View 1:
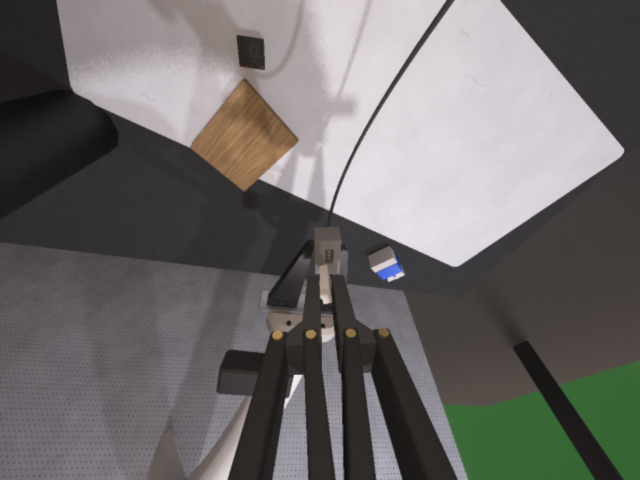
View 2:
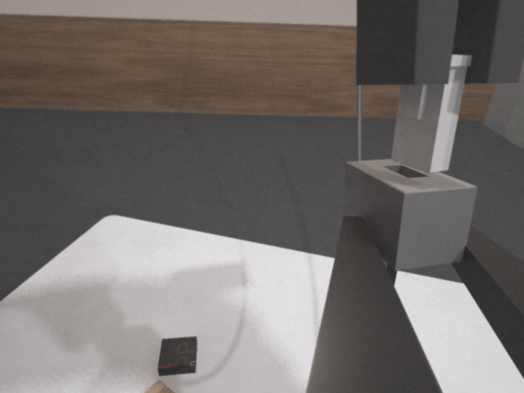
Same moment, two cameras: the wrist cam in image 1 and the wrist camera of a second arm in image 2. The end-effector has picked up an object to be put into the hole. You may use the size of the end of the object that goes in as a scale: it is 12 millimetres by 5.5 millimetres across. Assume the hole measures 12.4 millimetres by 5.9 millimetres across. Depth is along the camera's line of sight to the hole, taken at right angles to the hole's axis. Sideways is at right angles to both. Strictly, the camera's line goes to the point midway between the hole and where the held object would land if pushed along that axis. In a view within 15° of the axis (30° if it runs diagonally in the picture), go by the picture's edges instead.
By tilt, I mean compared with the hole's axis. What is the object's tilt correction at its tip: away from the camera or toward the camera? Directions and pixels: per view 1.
The tip needs 2° away from the camera.

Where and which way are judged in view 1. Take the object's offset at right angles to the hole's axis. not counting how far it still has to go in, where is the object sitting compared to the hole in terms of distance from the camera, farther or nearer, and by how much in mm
farther, 9.7 mm

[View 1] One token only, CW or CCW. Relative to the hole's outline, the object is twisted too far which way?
CCW

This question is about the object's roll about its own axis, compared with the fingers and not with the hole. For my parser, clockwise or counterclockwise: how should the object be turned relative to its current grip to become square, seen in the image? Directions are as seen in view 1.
clockwise

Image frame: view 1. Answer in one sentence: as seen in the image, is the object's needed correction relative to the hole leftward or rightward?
Its needed correction is rightward.

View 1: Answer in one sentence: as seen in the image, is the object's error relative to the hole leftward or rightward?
Its error is leftward.

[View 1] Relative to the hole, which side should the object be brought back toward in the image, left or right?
Right
